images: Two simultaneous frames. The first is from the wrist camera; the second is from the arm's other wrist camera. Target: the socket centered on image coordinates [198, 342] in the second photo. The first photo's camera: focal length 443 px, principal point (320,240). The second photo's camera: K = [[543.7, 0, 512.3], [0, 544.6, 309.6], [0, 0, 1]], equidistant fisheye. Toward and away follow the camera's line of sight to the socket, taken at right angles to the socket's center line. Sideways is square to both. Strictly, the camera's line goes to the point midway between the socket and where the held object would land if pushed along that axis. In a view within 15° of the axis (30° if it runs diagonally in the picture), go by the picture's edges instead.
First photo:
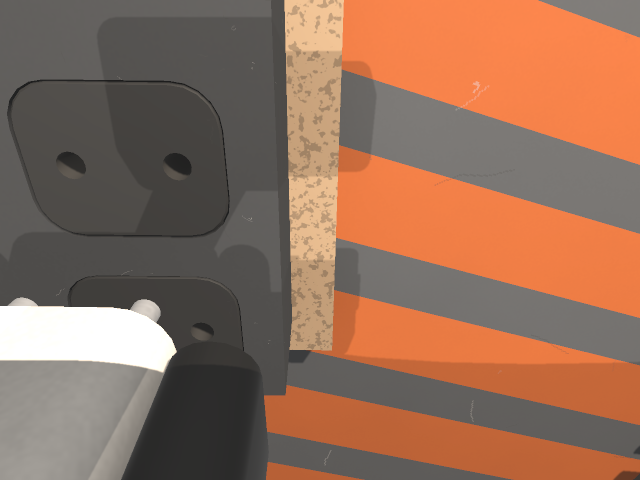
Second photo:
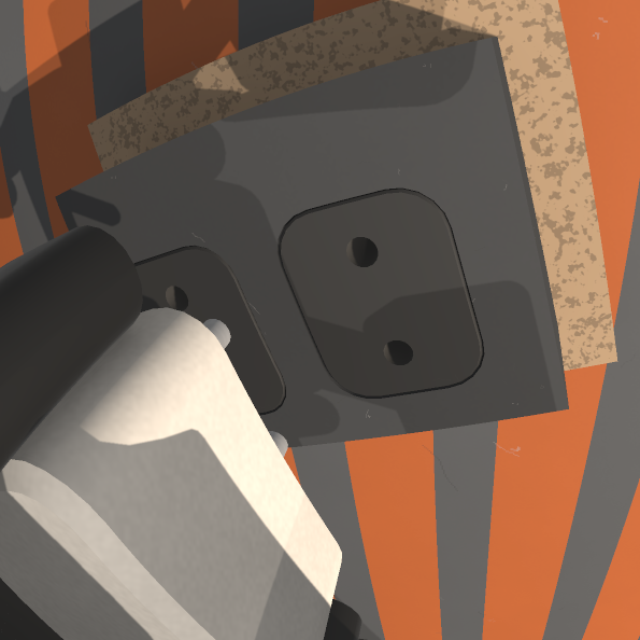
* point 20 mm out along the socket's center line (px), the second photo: (146,408)
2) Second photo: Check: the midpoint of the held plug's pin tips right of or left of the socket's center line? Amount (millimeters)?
right, 10.9 mm
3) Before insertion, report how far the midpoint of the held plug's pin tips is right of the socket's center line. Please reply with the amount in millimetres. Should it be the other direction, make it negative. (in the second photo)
10.9
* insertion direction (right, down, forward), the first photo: [0.00, -0.49, 0.87]
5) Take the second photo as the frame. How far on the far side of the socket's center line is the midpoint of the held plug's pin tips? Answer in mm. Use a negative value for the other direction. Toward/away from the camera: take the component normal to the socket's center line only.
-19.5
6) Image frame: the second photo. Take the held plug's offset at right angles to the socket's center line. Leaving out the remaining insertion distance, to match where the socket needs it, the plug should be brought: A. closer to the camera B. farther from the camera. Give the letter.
B
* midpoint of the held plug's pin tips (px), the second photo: (247,388)
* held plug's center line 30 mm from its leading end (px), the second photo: (152,554)
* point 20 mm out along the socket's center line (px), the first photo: (124,404)
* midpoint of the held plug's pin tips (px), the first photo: (87,308)
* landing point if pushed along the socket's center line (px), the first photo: (135,243)
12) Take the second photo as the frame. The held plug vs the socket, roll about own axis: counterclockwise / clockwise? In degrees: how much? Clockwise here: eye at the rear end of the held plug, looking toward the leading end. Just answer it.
counterclockwise, 1°
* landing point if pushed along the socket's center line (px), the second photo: (293,316)
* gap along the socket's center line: 20.4 mm
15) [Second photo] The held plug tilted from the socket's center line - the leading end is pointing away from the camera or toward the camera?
away
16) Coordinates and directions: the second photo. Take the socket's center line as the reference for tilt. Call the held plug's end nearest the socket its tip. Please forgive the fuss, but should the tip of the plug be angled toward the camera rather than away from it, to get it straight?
Yes
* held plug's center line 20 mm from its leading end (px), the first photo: (3,410)
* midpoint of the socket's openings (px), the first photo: (159,331)
